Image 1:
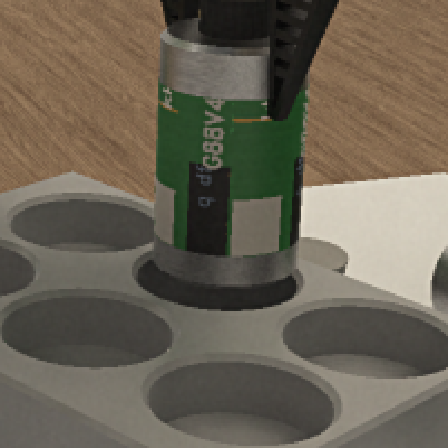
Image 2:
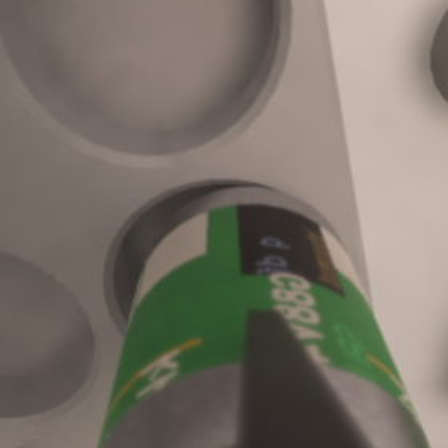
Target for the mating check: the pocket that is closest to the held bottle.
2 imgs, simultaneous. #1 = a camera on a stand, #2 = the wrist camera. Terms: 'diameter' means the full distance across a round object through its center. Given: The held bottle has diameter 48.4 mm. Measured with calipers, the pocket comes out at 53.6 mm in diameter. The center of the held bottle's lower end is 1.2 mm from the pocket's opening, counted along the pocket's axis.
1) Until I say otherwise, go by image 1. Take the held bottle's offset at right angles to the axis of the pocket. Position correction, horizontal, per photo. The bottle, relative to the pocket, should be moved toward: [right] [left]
Left
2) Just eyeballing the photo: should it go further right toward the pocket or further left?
It should go further left.
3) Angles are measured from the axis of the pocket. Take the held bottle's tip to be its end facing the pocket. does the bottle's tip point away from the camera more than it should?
no
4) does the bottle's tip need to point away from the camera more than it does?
yes
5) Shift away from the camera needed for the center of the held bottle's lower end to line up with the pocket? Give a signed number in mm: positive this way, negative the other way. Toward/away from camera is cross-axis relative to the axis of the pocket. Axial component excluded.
-6
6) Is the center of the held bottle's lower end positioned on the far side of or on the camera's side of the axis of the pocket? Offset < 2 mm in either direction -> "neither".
Far side
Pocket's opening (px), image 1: x=217, y=274
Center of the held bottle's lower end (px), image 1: x=224, y=265
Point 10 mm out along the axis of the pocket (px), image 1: x=219, y=247
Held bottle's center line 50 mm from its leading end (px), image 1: x=231, y=120
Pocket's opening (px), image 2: x=224, y=291
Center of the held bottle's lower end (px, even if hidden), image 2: x=246, y=281
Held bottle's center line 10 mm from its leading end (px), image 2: x=248, y=302
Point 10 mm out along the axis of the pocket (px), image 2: x=224, y=314
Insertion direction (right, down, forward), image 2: [-0.05, -0.52, 0.86]
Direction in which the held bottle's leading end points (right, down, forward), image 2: [-0.05, -0.47, 0.88]
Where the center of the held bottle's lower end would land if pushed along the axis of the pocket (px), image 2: x=246, y=278
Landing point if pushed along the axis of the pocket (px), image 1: x=224, y=268
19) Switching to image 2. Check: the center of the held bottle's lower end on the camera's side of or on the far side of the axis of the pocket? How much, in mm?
Camera's side, 3 mm
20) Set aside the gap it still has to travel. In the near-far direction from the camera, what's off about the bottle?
It's too near the camera.
